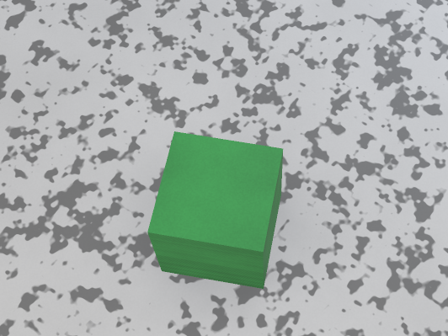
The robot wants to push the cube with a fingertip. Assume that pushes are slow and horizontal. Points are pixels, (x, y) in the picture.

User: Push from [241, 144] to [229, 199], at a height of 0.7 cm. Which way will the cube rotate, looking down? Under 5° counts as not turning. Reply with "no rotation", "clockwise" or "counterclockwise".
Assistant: no rotation
